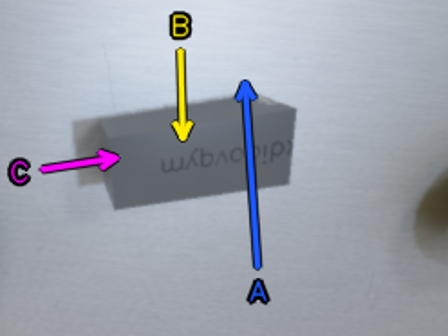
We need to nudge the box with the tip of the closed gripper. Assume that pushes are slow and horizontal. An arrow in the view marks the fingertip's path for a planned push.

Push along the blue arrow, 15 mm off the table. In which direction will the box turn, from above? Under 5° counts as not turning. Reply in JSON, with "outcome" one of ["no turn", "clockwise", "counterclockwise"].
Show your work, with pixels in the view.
The push goes from (257, 266) to (245, 83).
In the view, it goes mostly up.
The center of mass is at (188, 150). Projected to the push's height, it's at (184, 146).
The push's line passes right of the center of mass.
Pushing up, right of the center of mass, turns it counterclockwise.
Answer: {"outcome": "counterclockwise"}
